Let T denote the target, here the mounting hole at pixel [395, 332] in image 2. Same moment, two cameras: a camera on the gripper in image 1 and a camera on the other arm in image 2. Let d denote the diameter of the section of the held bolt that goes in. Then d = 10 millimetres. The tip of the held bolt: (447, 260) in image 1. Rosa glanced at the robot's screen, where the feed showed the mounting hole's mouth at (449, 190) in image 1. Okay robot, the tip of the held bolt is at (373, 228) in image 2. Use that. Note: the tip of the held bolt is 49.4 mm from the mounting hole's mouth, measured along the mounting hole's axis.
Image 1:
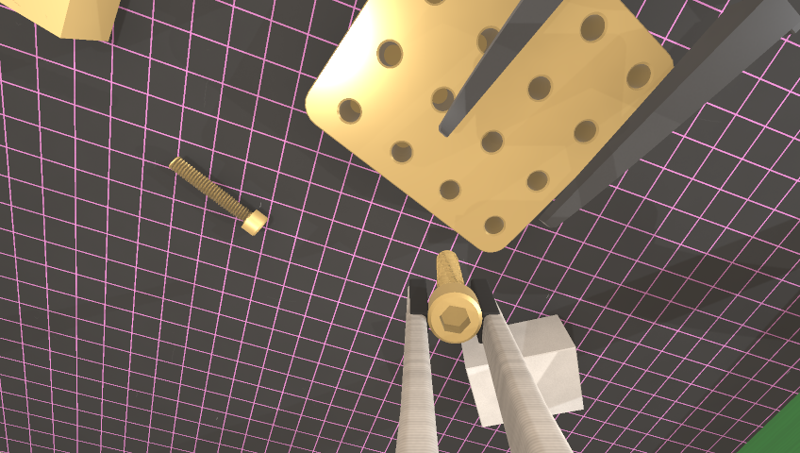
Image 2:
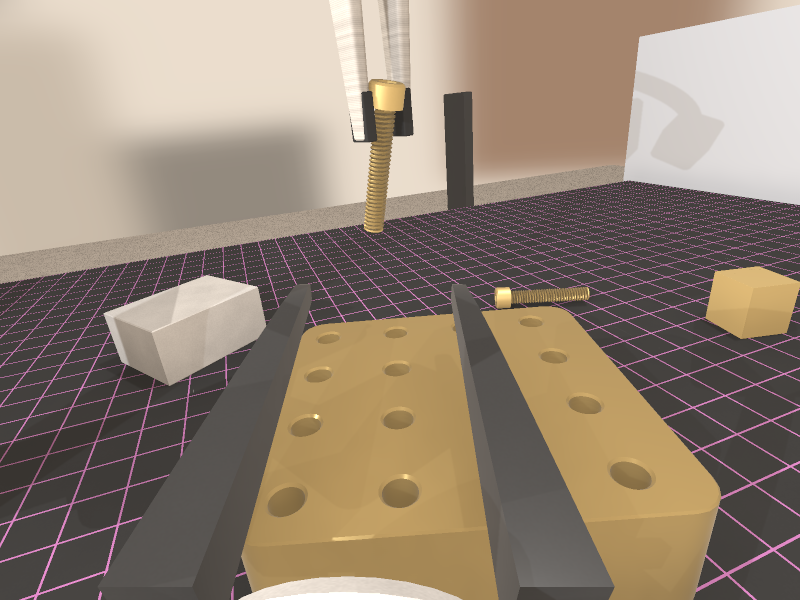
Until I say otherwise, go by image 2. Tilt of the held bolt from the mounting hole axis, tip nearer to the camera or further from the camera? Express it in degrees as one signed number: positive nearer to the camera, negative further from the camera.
-9
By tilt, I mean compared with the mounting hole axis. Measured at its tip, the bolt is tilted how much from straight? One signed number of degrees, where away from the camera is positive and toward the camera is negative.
+9°
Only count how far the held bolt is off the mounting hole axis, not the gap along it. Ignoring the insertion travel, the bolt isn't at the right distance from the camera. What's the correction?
Bring it closer to the camera.
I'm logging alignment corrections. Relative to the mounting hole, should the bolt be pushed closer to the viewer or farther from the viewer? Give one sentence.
It should be pushed closer to the viewer.
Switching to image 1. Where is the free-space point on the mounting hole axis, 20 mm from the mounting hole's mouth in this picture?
(453, 203)
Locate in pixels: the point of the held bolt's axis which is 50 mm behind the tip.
(452, 299)
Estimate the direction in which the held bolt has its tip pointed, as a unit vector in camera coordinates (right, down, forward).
[0.08, -0.17, 0.98]
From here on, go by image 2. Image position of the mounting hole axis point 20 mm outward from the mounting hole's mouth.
(392, 295)
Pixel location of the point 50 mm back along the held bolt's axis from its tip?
(383, 122)
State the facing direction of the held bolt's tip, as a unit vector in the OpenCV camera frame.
[-0.12, 0.84, 0.52]
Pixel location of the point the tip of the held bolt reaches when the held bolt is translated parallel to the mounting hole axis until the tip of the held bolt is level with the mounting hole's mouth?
(382, 319)
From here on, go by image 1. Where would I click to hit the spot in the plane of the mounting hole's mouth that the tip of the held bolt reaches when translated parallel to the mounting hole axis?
(439, 219)
